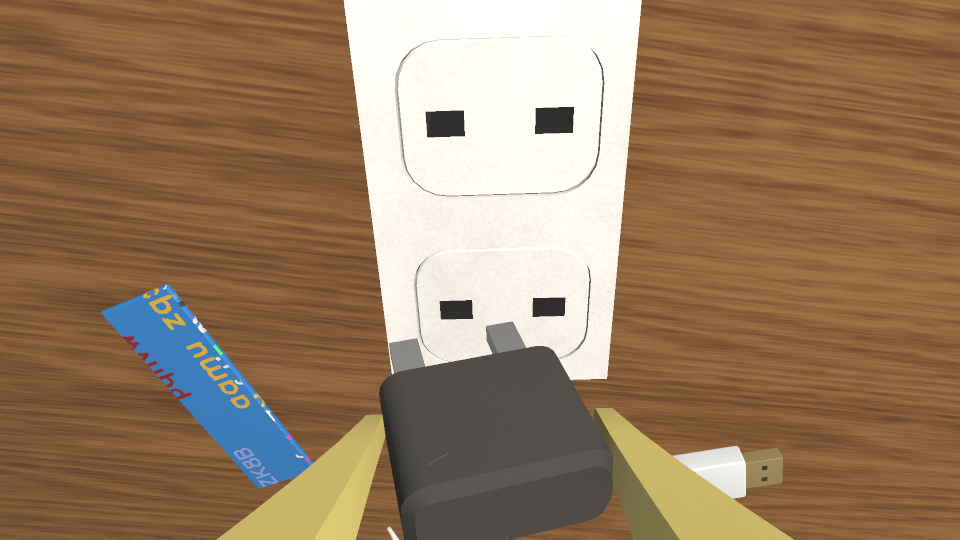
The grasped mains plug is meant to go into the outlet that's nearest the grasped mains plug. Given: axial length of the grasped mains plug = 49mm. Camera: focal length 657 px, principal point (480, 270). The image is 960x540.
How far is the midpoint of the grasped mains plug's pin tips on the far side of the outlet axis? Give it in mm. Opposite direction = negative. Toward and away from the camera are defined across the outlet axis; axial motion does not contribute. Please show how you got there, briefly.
Leading end at (452, 337), outlet at (502, 308)
Gap along the axis ≈ 10.1 mm
Pushed straight in, it lands at (453, 312)
Its miss has a component of 3.0 px farther from the camera
Scale that way ≈ 3.46 px/mm
Offset = 3.0 / 3.46 = 0.9 mm
=> 0.9
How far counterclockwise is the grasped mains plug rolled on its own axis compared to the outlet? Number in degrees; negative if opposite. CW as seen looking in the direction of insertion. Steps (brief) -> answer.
Across its leading end, its midline runs from (389, 348) to (512, 327)
Matched to the outlet, that would run from (389, 348) to (512, 327)
So it's rolled about 0°
=> 0
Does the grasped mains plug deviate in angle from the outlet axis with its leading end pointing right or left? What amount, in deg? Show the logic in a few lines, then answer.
Leading end at (452, 337)
30 mm back along its center line: (485, 431)
If it were straight, that would be at (447, 435)
The difference has a component of 38.2 px right
At about 5.35 px/mm, that's 38.2 / 5.35 = 7.1 mm
Its rear end leans asin(7.1 / 30) = 14° that way, so its leading end points left
=> Left, 14°
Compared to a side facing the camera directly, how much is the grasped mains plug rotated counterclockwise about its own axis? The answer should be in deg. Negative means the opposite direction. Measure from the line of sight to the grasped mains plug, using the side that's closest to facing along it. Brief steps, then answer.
Across its leading end, its midline runs from (389, 348) to (512, 327)
Square to the camera, that would run from (392, 359) to (510, 316)
So it's rolled about 13° clockwise
=> -13
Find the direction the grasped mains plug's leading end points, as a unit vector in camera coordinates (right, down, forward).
[-0.25, -0.50, 0.83]
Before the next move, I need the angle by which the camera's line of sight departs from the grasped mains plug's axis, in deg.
39°
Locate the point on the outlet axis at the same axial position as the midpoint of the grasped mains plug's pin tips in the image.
(504, 334)
